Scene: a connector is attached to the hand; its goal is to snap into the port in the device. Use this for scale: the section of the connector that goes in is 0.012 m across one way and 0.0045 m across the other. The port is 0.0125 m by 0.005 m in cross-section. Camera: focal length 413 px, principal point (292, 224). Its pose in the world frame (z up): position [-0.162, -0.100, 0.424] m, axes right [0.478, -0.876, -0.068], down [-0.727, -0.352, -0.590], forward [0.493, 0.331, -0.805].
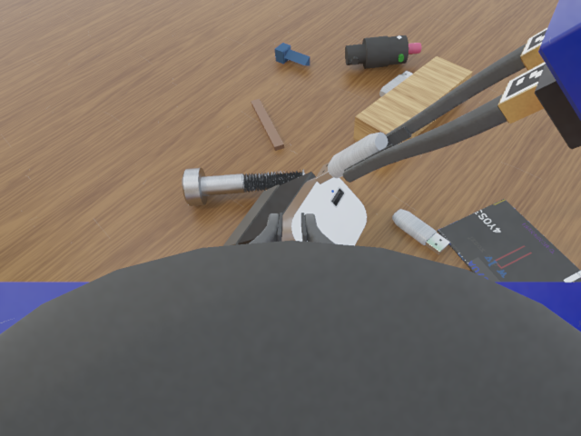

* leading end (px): (321, 175)
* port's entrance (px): (337, 197)
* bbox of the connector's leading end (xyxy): [314, 165, 328, 185]
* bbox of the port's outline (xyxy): [331, 187, 344, 206]
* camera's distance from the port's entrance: 26.3 cm
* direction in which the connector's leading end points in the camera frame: [-0.57, 0.26, 0.78]
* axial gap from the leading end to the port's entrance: 23.0 mm
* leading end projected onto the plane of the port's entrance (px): (297, 185)
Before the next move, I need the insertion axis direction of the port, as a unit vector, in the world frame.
[0.00, 0.71, -0.71]
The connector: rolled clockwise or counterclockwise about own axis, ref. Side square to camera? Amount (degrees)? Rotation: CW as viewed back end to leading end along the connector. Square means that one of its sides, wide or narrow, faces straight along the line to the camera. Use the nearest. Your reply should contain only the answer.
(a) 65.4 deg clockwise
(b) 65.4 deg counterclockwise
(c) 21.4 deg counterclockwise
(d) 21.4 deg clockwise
c
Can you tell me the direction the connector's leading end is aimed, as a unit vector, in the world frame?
[-0.07, 0.67, -0.74]
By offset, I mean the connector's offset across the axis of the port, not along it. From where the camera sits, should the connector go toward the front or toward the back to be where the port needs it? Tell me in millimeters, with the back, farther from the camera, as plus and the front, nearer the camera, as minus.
+27.6 mm
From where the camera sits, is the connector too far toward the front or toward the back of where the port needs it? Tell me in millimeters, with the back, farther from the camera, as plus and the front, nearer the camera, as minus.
-27.6 mm
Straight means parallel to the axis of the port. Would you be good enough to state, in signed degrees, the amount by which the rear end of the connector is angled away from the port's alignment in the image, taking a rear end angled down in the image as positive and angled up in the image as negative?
-4.5°
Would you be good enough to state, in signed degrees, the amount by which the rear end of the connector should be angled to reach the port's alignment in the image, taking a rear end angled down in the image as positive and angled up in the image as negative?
+4.5°
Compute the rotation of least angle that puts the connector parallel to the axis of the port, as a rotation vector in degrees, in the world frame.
[3, -3, -3]
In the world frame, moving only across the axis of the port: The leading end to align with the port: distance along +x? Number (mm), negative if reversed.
16.6
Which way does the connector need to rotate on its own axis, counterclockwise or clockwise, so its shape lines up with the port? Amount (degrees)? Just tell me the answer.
counterclockwise, 0.2 deg
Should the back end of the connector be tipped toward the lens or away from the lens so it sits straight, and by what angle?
Toward the lens, 2.3°
